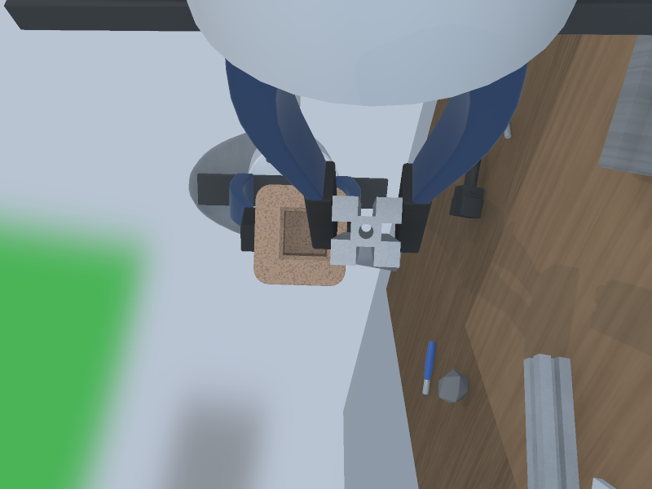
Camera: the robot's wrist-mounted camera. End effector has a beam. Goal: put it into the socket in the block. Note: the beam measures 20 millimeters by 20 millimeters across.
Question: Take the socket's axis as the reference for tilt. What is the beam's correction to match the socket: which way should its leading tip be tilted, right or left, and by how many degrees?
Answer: Left, 7 degrees
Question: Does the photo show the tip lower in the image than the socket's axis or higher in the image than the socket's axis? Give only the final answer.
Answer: Higher
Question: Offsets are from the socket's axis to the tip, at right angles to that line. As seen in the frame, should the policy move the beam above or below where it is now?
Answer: Below
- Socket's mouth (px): [305, 234]
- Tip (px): [366, 227]
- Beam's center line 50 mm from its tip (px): [366, 229]
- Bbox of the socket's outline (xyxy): [282, 210, 328, 256]
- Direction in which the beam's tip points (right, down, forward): [0.08, -0.05, 1.00]
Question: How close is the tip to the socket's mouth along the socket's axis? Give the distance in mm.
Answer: Can't tell exactly when looking along the axis: roughly 0 to 23 mm. A side view would settle it.
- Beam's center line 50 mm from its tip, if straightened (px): [384, 229]
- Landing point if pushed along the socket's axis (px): [361, 226]
